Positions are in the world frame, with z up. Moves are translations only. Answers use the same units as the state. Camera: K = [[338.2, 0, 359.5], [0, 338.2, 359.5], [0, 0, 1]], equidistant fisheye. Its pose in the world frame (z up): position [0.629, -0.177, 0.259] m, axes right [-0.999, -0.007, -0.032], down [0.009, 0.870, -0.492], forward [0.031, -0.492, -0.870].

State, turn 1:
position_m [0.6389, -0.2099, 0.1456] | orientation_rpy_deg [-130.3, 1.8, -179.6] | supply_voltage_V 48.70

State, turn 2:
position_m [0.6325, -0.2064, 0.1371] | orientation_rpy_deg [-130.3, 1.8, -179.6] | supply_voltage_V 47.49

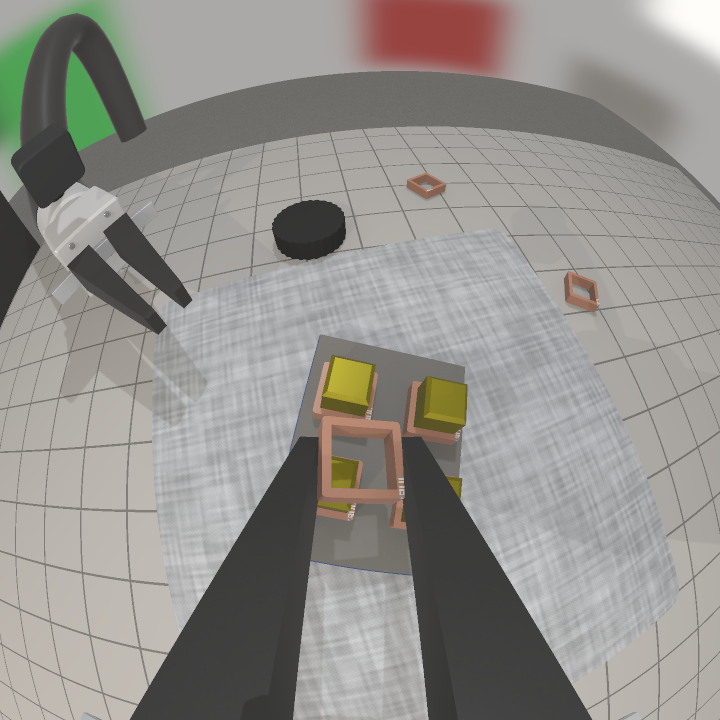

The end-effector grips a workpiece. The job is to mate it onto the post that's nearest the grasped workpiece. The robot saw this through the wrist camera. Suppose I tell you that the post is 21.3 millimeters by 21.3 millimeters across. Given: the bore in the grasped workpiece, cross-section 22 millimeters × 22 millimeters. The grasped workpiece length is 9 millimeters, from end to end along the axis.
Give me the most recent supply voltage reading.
47.49 V
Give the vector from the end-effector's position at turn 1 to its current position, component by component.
[-0.0064, 0.0035, -0.0085]
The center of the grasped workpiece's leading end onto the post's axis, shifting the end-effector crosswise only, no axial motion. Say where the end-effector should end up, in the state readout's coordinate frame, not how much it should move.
[0.6410, -0.2029, 0.1385]
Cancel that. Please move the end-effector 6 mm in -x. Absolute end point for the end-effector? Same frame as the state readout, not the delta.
[0.6265, -0.2064, 0.1371]
